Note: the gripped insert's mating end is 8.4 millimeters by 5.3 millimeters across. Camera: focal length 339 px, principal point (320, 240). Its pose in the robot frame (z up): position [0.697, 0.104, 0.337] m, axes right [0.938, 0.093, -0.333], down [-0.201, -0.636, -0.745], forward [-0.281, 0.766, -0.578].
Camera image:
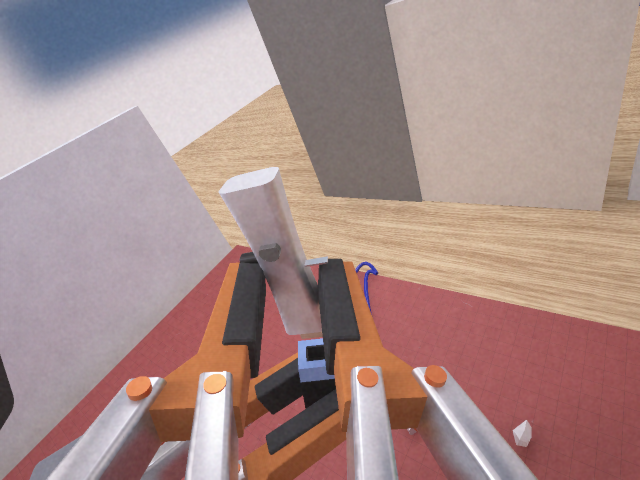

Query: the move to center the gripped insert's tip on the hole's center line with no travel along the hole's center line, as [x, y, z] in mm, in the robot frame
[1.7, -1.6, -0.2]

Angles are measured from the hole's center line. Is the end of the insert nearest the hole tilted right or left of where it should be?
right

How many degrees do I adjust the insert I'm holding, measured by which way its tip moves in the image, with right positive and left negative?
-11.0°

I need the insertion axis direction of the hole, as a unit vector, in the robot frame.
[-0.24, -0.13, -0.96]

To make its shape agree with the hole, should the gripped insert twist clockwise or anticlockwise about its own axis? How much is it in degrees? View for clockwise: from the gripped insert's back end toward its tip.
Anticlockwise, 9.7°

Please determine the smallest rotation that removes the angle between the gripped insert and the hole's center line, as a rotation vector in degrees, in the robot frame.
[-2, 11, -1]

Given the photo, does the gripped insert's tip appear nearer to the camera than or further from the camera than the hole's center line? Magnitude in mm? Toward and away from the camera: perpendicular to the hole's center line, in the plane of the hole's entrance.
Further, 1.9 mm

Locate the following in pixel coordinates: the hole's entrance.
(319, 352)

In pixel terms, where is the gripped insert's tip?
(313, 332)

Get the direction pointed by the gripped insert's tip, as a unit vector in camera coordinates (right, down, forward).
[0.27, 0.81, 0.52]

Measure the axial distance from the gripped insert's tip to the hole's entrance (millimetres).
9.1 mm

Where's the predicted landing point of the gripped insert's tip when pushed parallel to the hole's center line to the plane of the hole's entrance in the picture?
(315, 348)
